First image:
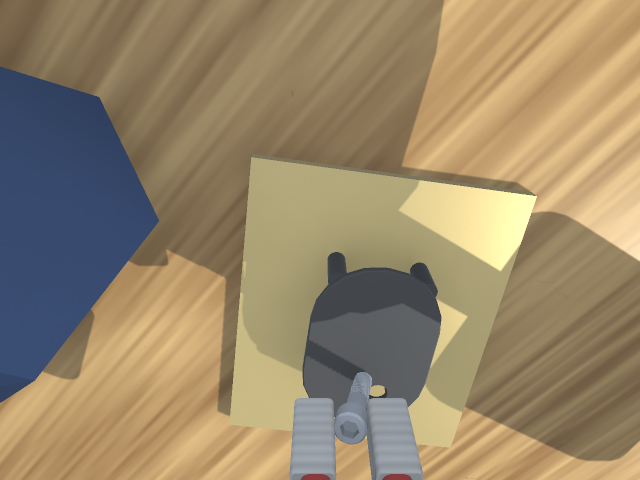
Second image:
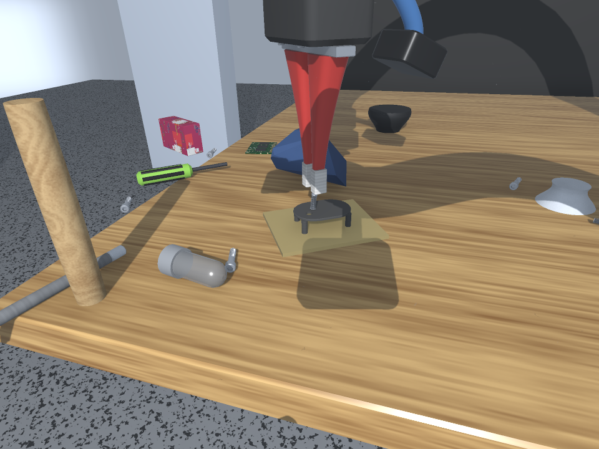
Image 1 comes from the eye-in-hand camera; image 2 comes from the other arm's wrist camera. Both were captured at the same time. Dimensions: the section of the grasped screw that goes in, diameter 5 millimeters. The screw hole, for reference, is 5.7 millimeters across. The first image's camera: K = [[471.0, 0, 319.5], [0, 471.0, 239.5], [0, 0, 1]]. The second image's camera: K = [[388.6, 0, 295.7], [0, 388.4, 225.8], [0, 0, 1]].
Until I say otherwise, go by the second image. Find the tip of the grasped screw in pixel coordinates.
[312, 209]
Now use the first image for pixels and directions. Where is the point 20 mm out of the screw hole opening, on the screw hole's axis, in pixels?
[386, 452]
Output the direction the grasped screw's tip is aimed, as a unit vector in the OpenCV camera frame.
[0.21, -0.16, 0.96]
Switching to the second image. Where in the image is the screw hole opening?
[309, 213]
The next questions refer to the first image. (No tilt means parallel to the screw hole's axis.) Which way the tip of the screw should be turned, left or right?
It should be turned to the left.
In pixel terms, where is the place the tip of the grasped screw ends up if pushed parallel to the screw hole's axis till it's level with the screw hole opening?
[363, 377]
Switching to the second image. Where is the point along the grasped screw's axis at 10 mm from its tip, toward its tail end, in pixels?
[314, 197]
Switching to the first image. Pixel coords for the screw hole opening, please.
[377, 393]
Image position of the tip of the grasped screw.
[363, 380]
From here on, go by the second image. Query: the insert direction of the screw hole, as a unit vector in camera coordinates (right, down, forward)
[0.02, 0.88, 0.48]
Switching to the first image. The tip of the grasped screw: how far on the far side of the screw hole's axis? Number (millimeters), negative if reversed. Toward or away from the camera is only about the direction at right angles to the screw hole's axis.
-6.0
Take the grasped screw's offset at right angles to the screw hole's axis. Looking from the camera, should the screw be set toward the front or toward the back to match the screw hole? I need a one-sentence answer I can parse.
It should be set toward the back.
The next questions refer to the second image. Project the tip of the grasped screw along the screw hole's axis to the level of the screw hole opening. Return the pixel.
[312, 209]
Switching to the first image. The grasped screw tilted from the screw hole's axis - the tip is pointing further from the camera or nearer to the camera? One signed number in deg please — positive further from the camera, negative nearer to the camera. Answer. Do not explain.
16
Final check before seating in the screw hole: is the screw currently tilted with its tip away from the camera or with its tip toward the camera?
It is tilted with its tip 16° away from the camera.
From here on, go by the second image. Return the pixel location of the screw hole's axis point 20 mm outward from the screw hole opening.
[308, 191]
